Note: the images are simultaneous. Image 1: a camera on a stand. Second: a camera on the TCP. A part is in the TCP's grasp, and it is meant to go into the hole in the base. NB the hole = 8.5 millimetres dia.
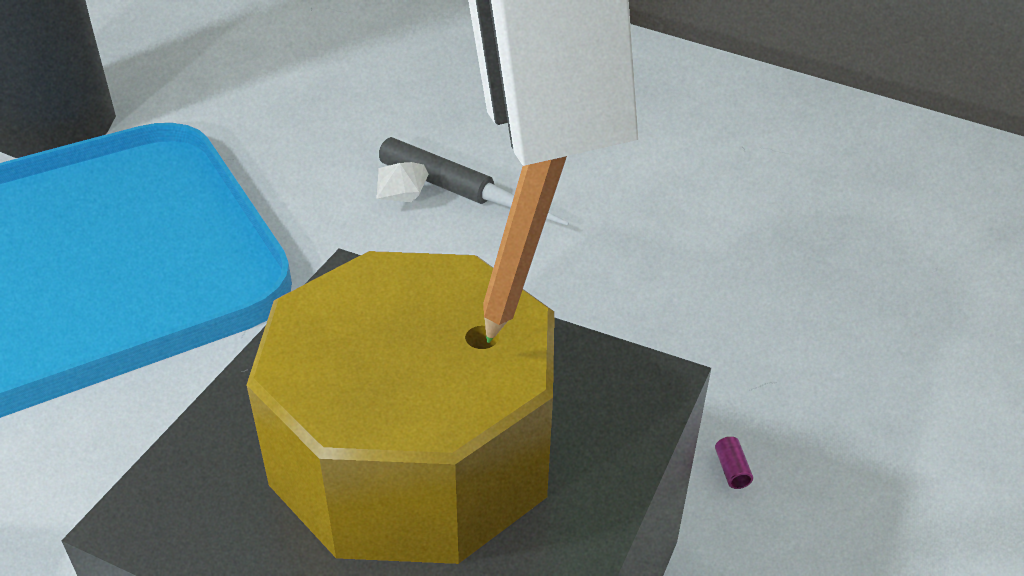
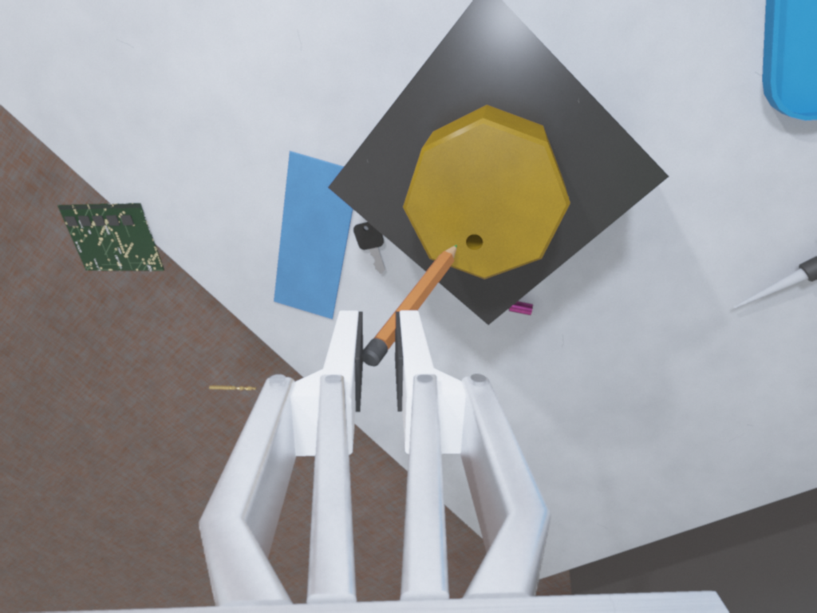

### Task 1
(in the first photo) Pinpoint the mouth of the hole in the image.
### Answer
[482, 337]

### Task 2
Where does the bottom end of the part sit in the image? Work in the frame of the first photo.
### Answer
[488, 341]

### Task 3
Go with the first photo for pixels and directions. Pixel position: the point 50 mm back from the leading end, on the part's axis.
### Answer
[529, 208]

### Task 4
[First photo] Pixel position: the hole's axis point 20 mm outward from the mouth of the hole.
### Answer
[481, 276]

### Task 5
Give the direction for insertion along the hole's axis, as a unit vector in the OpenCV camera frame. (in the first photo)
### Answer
[-0.01, 0.75, 0.66]

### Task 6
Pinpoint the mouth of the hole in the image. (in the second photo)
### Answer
[474, 242]

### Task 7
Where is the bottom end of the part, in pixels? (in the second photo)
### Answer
[456, 245]

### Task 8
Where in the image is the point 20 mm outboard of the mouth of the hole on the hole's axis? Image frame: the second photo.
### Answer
[471, 258]

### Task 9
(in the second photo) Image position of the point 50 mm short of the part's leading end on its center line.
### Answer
[414, 300]

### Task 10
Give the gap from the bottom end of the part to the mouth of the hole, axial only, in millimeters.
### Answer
6.4 mm

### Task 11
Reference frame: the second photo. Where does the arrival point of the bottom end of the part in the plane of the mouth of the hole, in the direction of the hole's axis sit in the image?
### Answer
[457, 240]

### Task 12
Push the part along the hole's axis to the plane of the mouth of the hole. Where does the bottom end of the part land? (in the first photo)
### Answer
[488, 360]

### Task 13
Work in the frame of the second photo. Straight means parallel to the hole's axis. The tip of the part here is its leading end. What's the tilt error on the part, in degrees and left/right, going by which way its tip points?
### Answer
14° right

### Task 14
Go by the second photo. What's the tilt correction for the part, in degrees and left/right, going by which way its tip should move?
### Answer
14° left

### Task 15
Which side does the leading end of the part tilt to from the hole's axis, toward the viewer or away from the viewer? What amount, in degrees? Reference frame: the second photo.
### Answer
Toward, 8 deg

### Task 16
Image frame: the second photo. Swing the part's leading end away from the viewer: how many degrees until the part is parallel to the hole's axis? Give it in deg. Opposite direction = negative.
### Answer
+8
